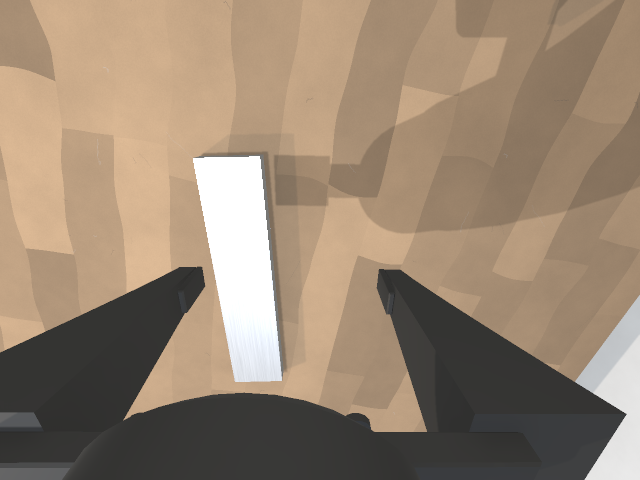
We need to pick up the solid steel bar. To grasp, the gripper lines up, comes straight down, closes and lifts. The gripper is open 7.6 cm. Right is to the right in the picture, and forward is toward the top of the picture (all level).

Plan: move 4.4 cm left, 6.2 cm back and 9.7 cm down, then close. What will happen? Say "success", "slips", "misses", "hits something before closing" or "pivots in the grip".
success
